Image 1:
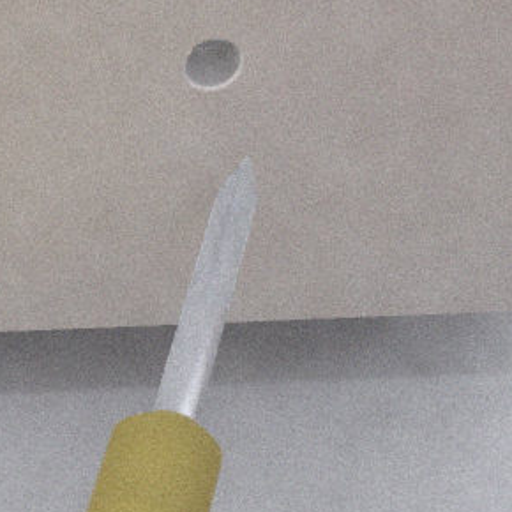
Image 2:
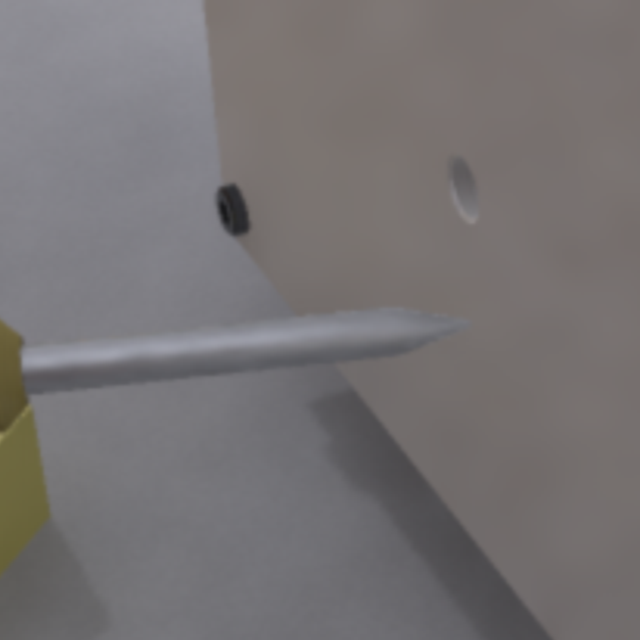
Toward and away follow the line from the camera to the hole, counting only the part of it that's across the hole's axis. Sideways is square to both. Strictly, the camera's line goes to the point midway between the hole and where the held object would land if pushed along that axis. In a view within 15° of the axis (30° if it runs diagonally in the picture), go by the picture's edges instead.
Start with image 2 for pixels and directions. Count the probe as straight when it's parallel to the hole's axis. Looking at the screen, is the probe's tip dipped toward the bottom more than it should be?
Yes

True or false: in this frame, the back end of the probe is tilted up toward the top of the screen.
True

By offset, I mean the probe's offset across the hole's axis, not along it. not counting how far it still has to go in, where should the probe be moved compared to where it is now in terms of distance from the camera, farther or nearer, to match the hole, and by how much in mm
nearer, 2.1 mm

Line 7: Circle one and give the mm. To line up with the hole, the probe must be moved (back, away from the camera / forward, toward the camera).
Forward, toward the camera, 2.1 mm

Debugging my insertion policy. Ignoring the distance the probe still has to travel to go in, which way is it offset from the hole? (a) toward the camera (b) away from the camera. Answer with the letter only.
b

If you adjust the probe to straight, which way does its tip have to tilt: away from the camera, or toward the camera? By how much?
Away from the camera, 15.8 degrees

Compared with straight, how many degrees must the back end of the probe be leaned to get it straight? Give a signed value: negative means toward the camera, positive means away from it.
-15.8°

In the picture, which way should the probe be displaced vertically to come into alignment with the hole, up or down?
Up
